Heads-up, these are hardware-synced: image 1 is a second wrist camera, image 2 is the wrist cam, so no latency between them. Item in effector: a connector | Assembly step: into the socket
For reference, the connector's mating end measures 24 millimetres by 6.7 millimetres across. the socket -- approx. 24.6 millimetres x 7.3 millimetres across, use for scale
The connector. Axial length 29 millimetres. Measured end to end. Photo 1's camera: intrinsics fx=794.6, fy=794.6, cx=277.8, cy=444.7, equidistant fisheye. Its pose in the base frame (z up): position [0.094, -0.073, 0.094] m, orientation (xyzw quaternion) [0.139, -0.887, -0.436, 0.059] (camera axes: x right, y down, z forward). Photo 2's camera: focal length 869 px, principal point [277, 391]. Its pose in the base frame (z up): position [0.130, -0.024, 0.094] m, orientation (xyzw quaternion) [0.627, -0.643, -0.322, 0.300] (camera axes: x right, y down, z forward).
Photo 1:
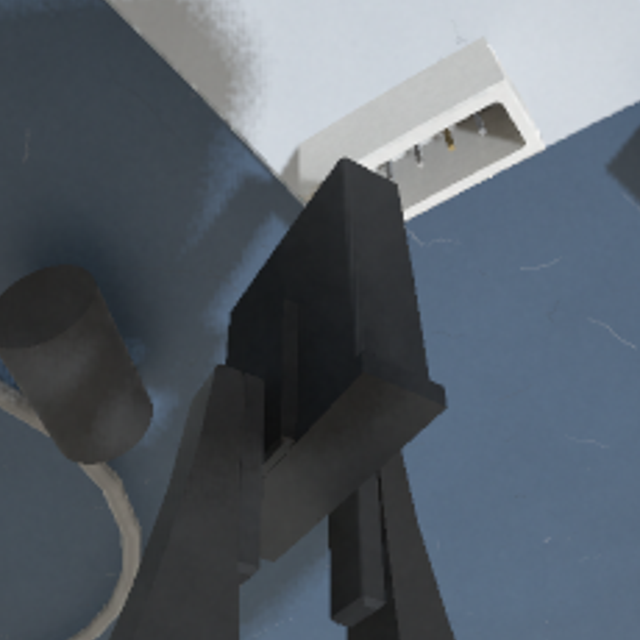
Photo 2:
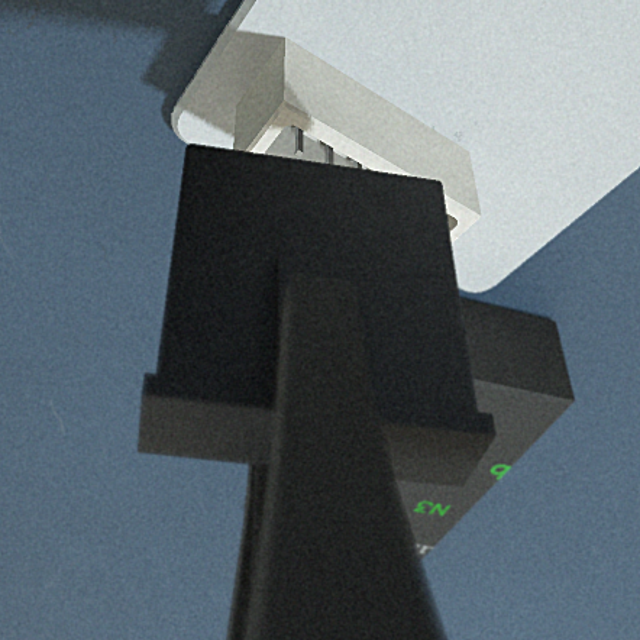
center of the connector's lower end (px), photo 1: [308, 252]
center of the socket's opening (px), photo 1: [422, 171]
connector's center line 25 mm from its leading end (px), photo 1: [311, 442]
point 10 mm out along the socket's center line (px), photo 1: [434, 221]
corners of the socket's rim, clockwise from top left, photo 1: [319, 200], [499, 99], [528, 145], [353, 238]
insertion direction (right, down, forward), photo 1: [0.02, -0.79, 0.61]
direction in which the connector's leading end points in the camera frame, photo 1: [0.02, -0.79, 0.61]
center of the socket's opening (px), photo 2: [359, 195]
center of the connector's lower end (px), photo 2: [310, 188]
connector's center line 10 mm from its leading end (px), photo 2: [311, 263]
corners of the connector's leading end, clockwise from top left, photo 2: [186, 140], [444, 179], [422, 232], [180, 198]
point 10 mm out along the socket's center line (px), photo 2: [363, 256]
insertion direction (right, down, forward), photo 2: [0.02, -0.79, 0.61]
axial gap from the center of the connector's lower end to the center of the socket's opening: 13.8 mm
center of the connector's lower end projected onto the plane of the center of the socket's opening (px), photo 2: [309, 102]
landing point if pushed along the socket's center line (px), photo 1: [307, 180]

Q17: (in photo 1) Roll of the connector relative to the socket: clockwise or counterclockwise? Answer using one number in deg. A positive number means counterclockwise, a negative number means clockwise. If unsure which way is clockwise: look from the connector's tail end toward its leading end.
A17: 23.6

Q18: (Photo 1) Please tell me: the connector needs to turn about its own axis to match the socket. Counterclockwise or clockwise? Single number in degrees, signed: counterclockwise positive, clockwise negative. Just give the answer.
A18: -23.6

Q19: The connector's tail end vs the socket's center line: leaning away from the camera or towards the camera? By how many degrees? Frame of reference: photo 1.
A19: 0.0 deg

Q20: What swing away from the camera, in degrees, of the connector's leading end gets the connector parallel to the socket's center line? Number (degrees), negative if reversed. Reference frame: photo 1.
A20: 0.0

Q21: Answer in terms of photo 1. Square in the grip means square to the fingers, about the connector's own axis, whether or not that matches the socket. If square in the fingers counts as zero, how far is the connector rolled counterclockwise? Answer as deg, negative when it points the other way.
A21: 0.0

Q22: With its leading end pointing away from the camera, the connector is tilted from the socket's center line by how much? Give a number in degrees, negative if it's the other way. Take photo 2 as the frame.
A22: 0.0

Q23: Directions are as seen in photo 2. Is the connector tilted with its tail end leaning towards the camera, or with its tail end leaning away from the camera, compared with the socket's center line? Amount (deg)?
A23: 0.0 deg
